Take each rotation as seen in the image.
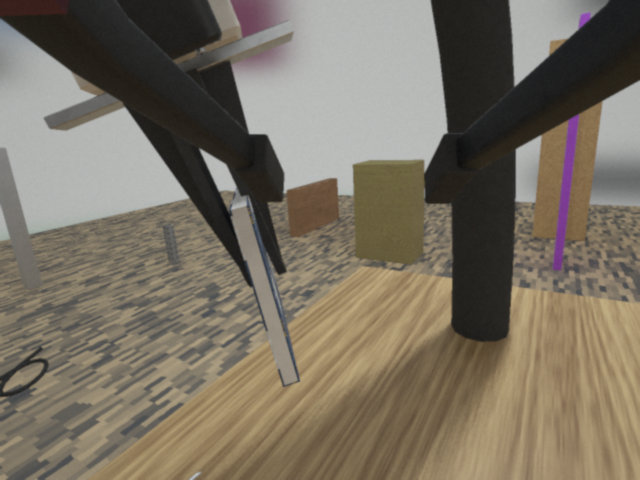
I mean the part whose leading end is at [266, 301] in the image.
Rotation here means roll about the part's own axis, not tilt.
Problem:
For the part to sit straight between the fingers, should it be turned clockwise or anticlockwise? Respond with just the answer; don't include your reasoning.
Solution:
anticlockwise

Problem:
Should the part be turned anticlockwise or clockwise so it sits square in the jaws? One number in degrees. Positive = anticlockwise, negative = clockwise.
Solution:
8
